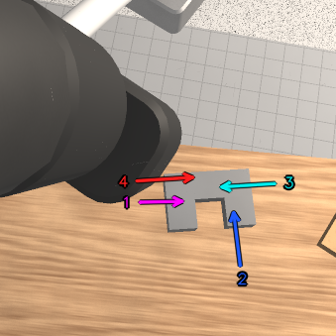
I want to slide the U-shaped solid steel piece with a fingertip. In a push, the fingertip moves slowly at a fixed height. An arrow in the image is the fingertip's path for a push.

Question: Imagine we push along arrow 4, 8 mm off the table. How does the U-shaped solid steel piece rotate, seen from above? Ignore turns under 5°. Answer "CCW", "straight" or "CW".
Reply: CW
